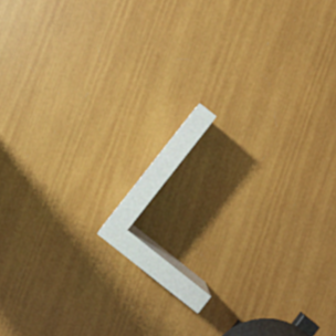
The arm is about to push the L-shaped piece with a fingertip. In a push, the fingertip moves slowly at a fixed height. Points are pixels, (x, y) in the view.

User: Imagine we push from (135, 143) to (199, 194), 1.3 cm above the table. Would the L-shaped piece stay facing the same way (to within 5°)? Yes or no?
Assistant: No
